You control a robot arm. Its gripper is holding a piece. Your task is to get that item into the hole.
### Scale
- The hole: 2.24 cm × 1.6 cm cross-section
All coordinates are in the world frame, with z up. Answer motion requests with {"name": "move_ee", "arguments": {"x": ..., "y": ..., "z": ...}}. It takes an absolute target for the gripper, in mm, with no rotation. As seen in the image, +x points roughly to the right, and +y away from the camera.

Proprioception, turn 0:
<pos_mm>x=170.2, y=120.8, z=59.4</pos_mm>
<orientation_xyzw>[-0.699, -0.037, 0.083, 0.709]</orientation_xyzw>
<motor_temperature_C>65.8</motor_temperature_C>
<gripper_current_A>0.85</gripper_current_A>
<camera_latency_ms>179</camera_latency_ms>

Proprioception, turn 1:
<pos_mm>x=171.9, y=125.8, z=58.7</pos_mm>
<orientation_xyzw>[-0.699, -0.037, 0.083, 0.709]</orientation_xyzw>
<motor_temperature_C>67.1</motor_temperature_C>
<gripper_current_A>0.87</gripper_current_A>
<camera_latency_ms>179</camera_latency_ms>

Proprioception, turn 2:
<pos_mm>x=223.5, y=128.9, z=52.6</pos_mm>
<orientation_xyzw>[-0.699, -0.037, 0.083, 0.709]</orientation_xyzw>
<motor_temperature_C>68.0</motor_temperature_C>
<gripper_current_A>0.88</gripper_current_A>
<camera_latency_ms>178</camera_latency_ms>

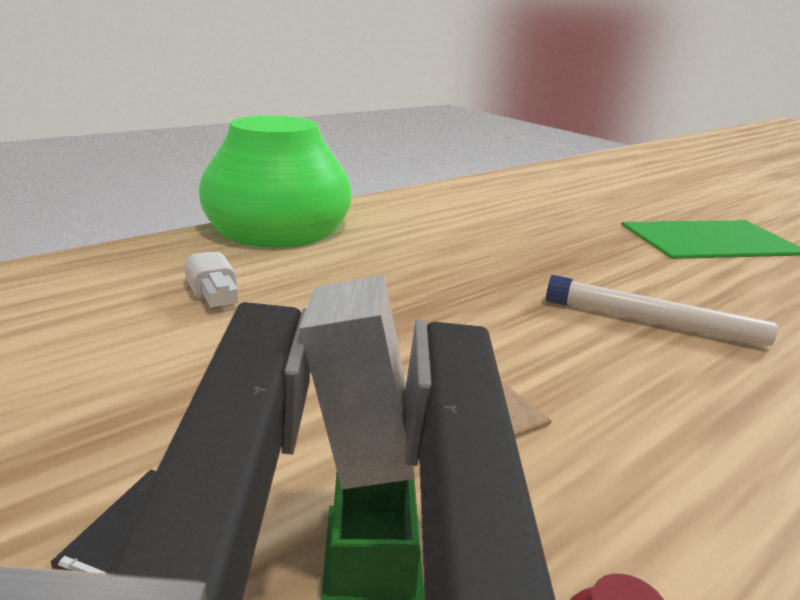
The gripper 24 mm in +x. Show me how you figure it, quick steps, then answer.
Now at x=223.5, y=128.9, z=52.6
Move by x=24.0, y=0.0, z=0.0
x: 223.5 + 24.0 = 247.5
y: 128.9 + 0.0 = 128.9
z: 52.6 + 0.0 = 52.6
Answer: {"name": "move_ee", "arguments": {"x": 247.5, "y": 128.9, "z": 52.6}}
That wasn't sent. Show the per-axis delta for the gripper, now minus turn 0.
x=53.3, y=8.1, z=-6.8
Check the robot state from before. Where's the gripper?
x=223.5, y=128.9, z=52.6
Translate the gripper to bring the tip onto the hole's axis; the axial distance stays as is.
{"name": "move_ee", "arguments": {"x": 223.3, "y": 127.4, "z": 52.6}}
